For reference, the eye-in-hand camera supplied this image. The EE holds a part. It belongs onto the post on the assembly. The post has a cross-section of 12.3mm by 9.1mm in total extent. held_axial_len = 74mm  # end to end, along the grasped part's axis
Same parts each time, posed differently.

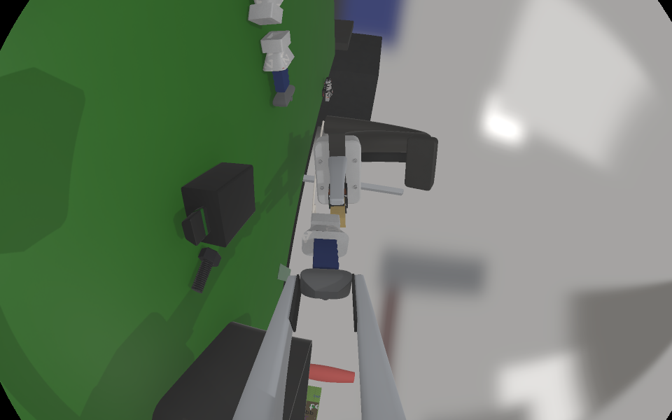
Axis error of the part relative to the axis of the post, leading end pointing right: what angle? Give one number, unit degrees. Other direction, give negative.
-3
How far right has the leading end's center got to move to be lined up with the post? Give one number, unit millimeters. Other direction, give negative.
10
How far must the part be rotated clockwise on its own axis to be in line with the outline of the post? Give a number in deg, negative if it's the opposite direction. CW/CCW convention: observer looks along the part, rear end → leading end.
-8
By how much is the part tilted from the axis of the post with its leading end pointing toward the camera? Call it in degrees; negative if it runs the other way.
-2
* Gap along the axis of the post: 3 mm

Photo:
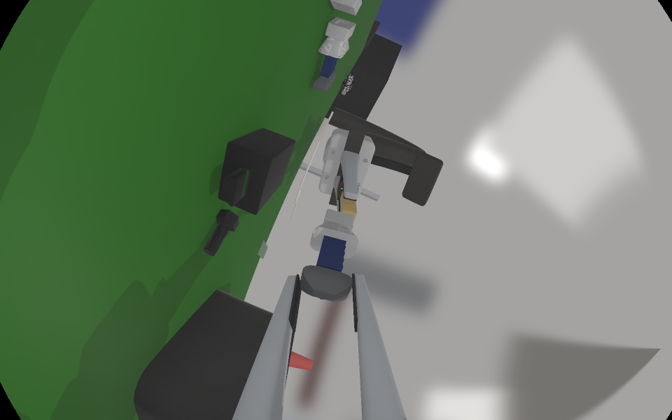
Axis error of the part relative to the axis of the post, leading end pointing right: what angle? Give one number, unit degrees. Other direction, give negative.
5
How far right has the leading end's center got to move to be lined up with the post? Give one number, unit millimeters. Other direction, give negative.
8
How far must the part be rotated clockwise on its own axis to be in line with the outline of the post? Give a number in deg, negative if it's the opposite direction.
0
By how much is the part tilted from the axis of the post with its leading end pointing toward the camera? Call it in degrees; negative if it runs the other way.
-1
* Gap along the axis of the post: 15 mm

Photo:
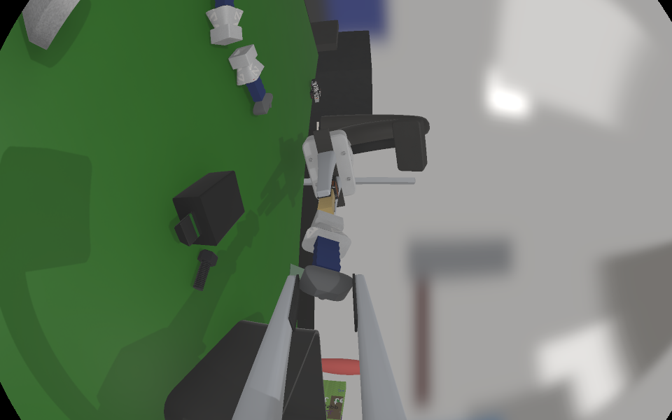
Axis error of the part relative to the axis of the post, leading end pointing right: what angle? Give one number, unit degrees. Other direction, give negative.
-2
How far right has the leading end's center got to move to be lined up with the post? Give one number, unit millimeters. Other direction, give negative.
-2
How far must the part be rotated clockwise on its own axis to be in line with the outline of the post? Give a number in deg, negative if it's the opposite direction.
-34
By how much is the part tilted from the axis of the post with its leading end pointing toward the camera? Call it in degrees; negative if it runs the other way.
-1
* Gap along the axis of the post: 14 mm

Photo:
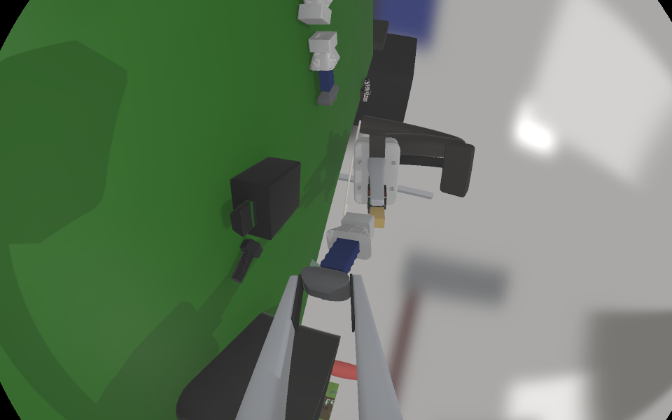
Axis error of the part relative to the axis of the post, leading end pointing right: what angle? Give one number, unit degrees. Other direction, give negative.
14
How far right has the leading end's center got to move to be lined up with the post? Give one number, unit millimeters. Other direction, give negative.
13
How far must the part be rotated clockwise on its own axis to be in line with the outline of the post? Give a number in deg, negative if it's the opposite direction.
3
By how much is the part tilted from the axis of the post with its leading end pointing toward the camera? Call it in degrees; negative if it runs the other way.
0
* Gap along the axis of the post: 12 mm

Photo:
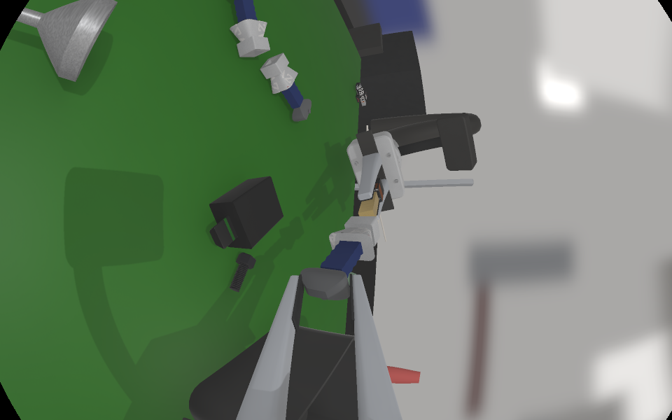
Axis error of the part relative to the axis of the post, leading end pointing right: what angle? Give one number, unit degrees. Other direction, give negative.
13
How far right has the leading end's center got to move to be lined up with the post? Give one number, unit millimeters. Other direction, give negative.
-1
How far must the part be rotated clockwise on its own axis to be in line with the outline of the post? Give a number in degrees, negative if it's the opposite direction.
-6
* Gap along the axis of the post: 13 mm

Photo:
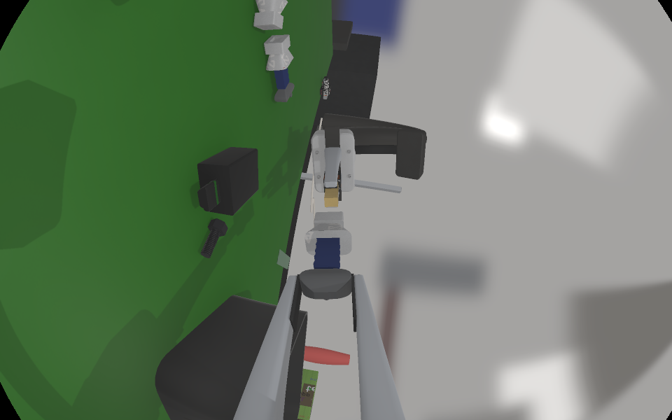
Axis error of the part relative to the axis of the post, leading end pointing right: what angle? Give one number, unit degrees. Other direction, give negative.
0
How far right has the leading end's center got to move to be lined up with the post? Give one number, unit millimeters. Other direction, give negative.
0
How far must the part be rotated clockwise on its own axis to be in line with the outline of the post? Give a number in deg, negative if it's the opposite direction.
0
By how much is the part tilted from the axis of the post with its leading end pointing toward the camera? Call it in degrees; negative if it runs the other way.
0
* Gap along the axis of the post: 32 mm
